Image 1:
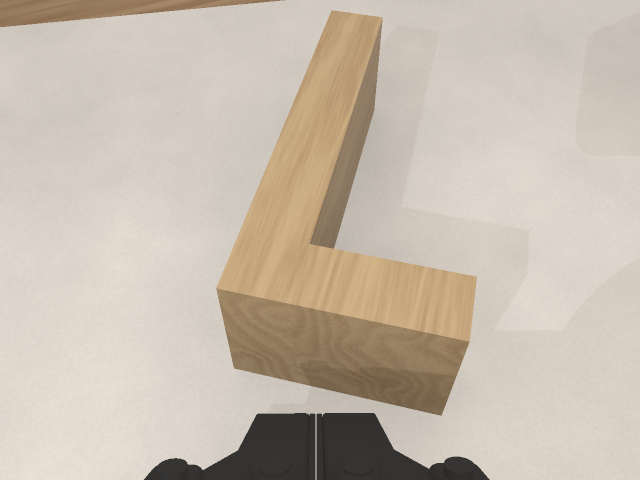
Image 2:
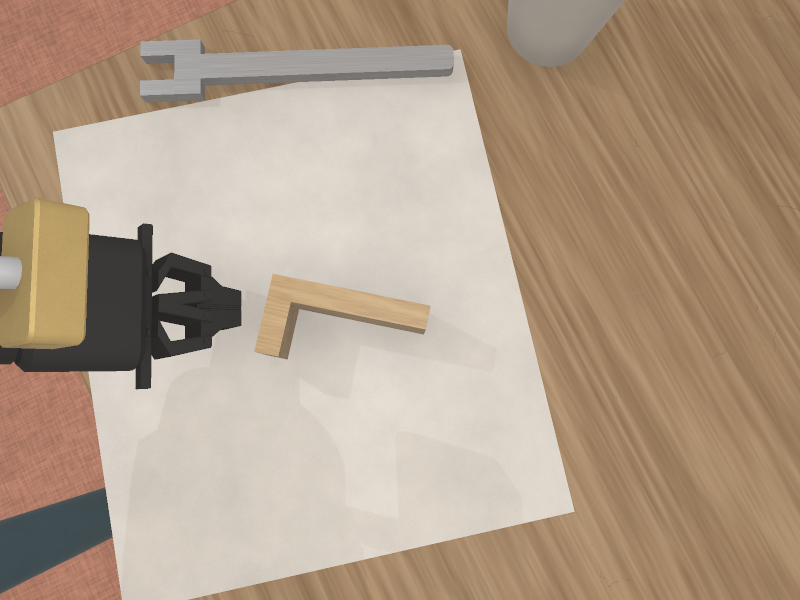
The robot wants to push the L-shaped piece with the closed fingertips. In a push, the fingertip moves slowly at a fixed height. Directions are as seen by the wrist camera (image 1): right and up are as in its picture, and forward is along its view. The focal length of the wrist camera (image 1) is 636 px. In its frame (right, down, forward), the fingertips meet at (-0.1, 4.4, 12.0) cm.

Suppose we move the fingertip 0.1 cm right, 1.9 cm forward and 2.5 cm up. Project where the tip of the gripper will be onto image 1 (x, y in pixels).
(319, 327)

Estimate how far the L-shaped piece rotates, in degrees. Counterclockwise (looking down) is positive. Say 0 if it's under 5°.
0

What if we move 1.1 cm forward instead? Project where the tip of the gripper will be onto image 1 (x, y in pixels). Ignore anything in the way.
(316, 451)

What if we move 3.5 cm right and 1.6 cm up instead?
(503, 389)

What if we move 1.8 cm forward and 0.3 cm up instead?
(316, 428)

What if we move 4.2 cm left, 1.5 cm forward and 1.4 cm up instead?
(120, 379)
